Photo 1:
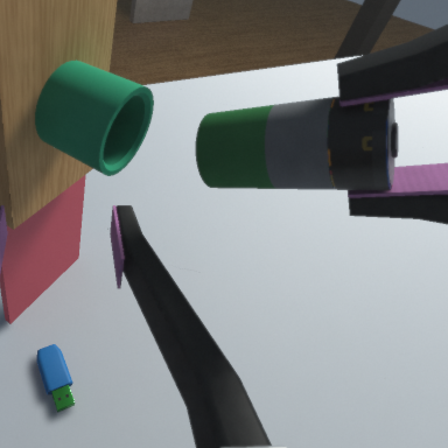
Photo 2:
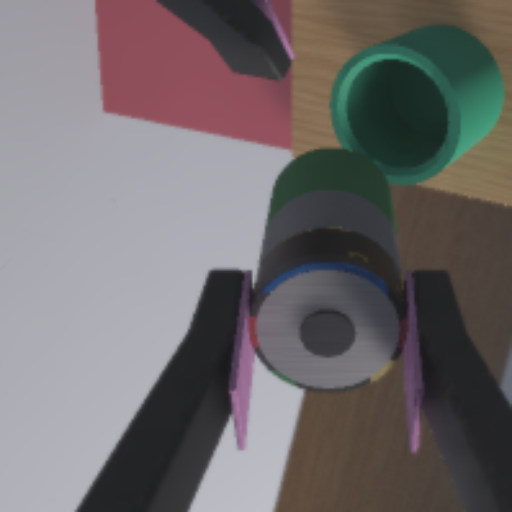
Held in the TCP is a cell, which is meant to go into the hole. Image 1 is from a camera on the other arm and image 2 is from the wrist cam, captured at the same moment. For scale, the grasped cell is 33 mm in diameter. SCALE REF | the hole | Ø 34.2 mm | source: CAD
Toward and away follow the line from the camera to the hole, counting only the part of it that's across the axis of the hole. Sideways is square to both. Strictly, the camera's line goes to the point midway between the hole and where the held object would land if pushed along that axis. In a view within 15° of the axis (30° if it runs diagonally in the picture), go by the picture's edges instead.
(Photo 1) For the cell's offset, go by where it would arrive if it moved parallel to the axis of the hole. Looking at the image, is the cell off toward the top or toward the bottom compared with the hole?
It's off toward the top of the image.
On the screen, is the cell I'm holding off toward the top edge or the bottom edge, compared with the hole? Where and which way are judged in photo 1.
top
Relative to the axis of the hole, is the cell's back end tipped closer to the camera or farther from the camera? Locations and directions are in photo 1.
closer
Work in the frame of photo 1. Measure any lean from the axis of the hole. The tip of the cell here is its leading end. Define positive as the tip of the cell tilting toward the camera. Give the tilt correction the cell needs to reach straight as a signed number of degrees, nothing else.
16.1
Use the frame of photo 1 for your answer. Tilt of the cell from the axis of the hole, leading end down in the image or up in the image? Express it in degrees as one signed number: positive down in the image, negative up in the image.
25.0
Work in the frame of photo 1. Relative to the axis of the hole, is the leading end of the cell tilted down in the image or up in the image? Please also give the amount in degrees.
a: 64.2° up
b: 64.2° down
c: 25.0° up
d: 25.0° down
d
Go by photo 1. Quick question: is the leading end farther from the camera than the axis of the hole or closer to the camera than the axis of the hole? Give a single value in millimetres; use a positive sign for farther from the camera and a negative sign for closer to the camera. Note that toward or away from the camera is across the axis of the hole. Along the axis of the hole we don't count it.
13.1
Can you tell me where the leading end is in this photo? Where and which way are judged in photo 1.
(212, 150)
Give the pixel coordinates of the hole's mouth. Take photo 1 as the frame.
(128, 133)
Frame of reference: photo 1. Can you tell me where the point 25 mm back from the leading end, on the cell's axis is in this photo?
(273, 147)
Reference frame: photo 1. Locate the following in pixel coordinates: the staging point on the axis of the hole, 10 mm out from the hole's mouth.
(146, 141)
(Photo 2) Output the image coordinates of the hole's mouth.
(392, 116)
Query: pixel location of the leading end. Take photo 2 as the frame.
(331, 203)
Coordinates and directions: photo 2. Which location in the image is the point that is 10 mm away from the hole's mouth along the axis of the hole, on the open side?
(377, 125)
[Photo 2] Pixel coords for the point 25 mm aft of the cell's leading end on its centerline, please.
(330, 247)
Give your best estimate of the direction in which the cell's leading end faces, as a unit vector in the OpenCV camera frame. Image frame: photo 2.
[-0.03, -0.46, 0.89]
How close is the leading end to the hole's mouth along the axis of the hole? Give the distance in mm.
34.6 mm
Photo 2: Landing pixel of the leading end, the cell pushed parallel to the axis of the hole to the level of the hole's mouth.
(388, 164)
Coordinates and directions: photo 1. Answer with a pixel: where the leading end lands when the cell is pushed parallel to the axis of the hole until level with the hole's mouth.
(145, 121)
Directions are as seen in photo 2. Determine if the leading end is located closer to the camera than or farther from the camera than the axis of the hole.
farther
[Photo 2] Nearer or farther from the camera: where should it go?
nearer
